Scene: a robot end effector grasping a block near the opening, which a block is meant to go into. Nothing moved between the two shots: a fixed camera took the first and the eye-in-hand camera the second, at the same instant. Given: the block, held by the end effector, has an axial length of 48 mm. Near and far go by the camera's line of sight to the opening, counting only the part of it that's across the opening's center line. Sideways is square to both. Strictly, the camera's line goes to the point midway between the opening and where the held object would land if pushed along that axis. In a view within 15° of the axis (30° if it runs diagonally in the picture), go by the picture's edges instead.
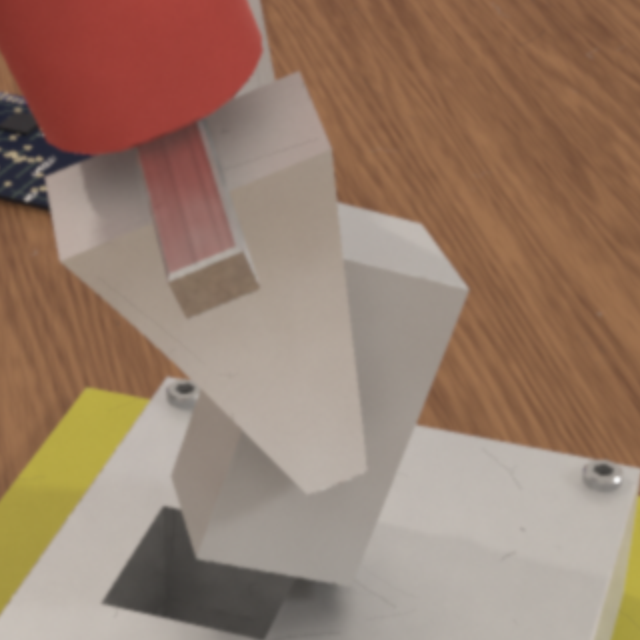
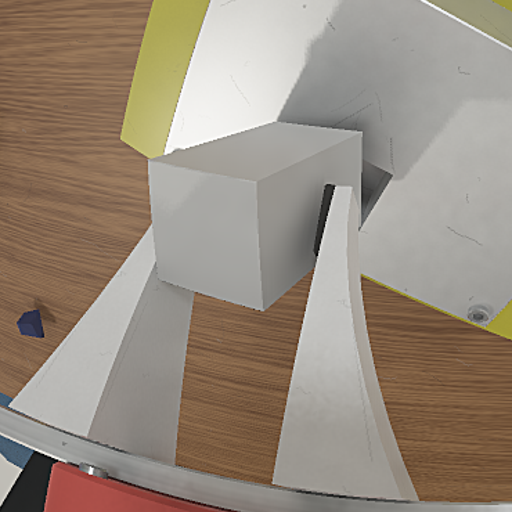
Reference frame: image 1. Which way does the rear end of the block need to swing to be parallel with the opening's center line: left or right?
left
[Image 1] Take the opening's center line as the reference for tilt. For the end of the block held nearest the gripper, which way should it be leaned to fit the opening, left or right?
left
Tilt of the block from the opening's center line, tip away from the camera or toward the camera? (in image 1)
toward
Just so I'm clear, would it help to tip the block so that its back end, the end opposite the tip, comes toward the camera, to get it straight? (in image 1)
Yes
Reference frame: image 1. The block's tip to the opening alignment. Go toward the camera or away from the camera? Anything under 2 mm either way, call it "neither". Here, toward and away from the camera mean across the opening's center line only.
toward
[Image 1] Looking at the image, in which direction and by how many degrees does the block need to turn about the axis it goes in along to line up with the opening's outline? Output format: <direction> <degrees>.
clockwise 29
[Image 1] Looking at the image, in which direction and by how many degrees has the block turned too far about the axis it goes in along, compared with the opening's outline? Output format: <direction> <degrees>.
counterclockwise 29
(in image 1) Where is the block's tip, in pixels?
[258, 531]
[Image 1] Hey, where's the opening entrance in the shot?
[211, 569]
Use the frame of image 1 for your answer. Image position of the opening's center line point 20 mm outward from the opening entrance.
[210, 459]
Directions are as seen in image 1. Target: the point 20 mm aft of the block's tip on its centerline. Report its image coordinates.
[302, 412]
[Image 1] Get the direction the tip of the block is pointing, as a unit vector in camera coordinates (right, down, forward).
[-0.33, 0.87, 0.37]
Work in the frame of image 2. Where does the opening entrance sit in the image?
[331, 185]
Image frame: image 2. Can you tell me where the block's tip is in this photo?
[317, 173]
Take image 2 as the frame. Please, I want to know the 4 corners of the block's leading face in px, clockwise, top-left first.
[275, 121], [362, 131], [361, 225], [276, 210]
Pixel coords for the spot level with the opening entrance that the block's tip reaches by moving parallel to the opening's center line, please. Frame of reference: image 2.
[323, 161]
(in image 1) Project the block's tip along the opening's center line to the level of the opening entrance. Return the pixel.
[258, 559]
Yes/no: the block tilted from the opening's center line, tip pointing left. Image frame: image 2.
no
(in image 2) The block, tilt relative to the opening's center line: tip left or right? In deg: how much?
right, 15°
